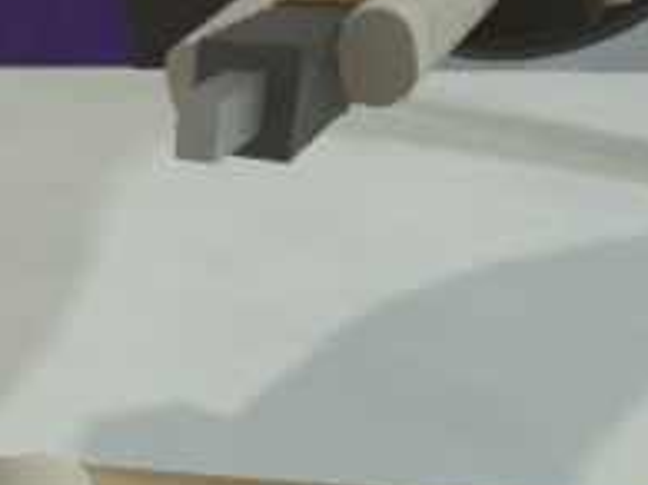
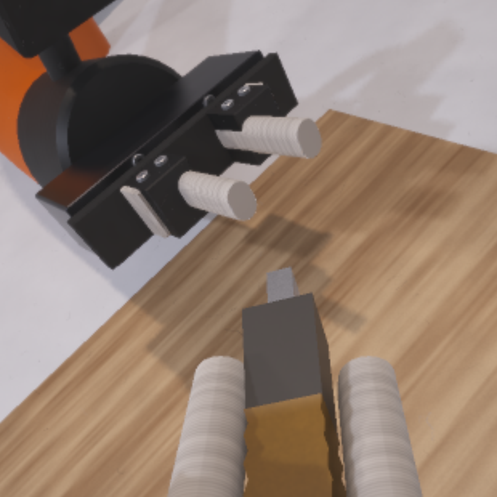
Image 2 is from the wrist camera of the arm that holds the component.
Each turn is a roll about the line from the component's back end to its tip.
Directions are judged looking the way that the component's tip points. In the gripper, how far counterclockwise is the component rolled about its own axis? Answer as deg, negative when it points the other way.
14
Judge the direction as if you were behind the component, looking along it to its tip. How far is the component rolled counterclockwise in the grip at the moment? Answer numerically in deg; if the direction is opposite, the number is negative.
14
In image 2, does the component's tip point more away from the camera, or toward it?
Away
